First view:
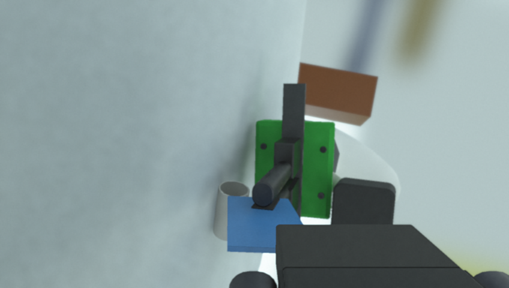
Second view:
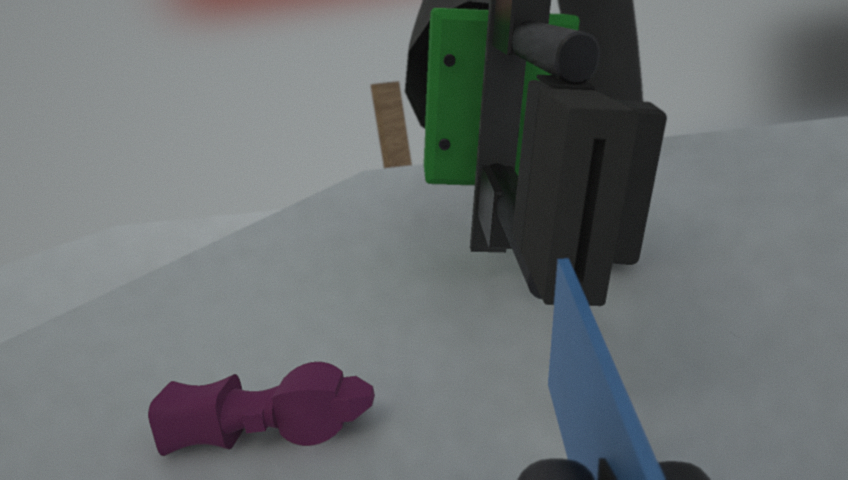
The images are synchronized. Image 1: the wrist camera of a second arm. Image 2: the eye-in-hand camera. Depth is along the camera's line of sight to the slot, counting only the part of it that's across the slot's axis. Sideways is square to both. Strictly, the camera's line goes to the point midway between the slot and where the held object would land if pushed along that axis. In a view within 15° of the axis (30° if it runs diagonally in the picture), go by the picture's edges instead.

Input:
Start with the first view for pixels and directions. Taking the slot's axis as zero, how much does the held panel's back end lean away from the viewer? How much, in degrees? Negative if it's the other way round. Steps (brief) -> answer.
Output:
Tip at (273, 250)
30 mm back along its center line: (264, 221)
If it were straight, that would be at (269, 219)
The difference has a component of 0.8 px away from the viewer
At about 2.26 px/mm, that's 0.8 / 2.26 = 0.4 mm
Its back end leans asin(0.4 / 30) = 1° that way, so its tip points toward the viewer
So: 1

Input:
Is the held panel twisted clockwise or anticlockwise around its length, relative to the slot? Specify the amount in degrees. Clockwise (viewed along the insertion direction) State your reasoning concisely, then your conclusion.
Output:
Across its tip, its midline runs from (227, 248) to (318, 252)
Matched to the slot, that would run from (227, 252) to (318, 249)
So it's rolled about 4° anticlockwise
So: 4° anticlockwise

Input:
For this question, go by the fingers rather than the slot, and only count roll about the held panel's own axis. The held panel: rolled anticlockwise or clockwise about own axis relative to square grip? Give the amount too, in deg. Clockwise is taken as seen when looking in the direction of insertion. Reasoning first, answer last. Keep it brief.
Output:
Across its tip, its midline runs from (227, 248) to (318, 252)
Square in the fingers, that would run from (227, 251) to (318, 250)
So it's rolled about 3° anticlockwise
So: 3° anticlockwise

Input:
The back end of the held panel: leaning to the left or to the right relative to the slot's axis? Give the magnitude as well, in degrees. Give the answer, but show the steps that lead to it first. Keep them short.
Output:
Tip at (273, 250)
30 mm back along its center line: (264, 221)
If it were straight, that would be at (269, 219)
The difference has a component of 5.6 px to the left
At about 2.35 px/mm, that's 5.6 / 2.35 = 2.4 mm
Its back end leans asin(2.4 / 30) = 5° that way, so its tip points to the right
So: 5° left
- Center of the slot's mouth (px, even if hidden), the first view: (343, 245)
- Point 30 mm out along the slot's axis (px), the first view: (325, 212)
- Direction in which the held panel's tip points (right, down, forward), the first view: [0.07, 0.12, -0.99]
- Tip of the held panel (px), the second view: (557, 324)
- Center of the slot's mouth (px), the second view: (588, 213)
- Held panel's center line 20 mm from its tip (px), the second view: (578, 387)
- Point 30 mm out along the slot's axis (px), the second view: (640, 276)
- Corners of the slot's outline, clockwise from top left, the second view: (594, 138), (606, 139), (583, 282), (572, 282)
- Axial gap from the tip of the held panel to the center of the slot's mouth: 8.1 mm
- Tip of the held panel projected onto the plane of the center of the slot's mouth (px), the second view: (548, 305)
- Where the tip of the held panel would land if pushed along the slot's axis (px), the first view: (274, 262)
